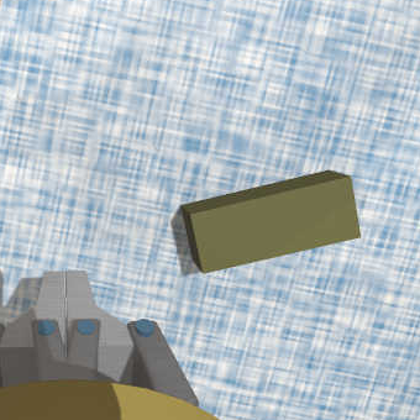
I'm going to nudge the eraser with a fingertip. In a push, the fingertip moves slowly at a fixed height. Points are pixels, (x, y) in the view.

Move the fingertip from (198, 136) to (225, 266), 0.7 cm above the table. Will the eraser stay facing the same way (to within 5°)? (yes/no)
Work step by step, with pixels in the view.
In the view, it goes mostly down.
The center of mass is at (267, 220).
The push's line passes left of the center of mass.
Pushing down, left of the center of mass, turns it counterclockwise.
Answer: no
